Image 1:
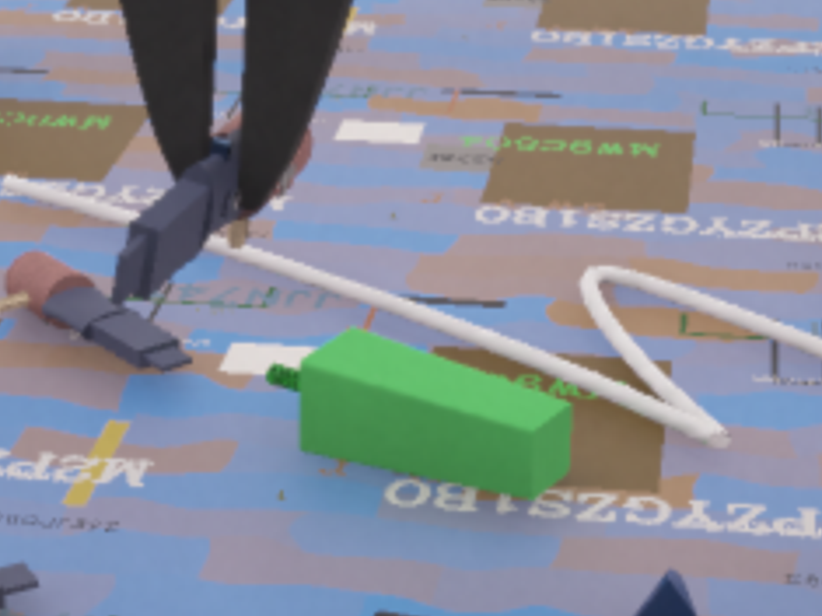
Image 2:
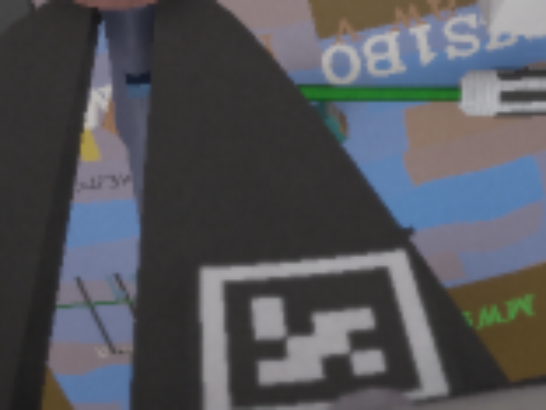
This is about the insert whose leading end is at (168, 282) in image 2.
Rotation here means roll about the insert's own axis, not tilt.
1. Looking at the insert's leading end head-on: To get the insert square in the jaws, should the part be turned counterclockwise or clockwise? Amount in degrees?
8 degrees counterclockwise
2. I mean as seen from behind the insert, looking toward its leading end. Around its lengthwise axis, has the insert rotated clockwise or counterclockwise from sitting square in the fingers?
Counterclockwise
